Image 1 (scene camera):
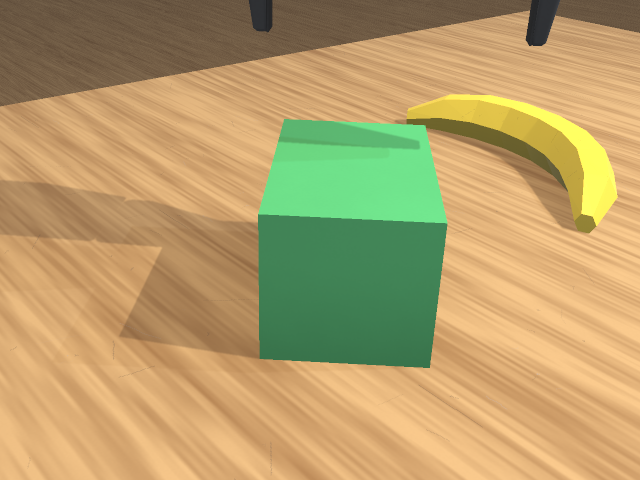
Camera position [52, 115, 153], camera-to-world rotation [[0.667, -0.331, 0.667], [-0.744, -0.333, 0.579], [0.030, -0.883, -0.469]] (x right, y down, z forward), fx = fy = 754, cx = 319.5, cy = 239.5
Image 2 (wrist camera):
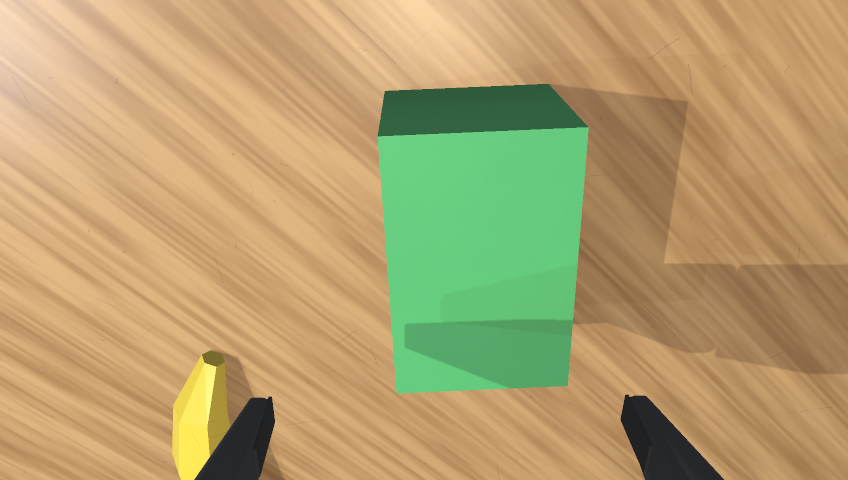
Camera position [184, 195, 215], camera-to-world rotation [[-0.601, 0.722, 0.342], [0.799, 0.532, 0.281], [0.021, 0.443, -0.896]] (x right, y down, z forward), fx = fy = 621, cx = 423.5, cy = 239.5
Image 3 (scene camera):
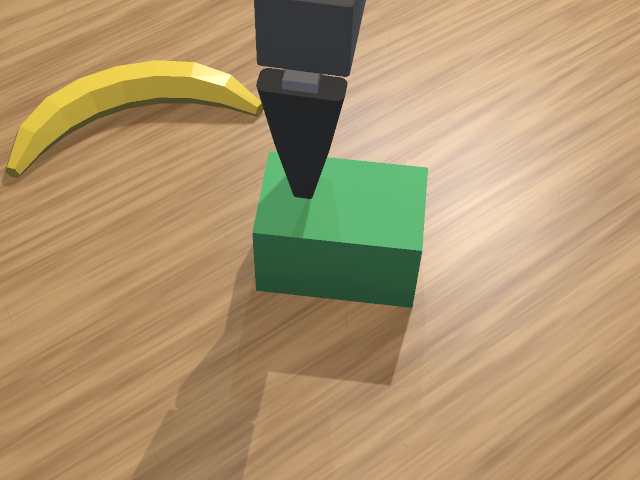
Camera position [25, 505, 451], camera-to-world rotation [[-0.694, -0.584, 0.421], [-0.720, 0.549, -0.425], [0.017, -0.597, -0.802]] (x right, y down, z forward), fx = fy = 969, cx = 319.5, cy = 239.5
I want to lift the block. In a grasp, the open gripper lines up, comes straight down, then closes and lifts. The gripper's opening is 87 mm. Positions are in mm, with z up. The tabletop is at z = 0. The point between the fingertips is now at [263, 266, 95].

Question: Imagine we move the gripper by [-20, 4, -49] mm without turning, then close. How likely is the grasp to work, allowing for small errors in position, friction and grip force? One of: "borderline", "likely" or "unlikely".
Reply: likely

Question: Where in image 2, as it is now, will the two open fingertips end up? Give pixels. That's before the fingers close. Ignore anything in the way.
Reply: [347, 266] and [627, 265]

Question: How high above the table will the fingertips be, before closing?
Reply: 46 mm
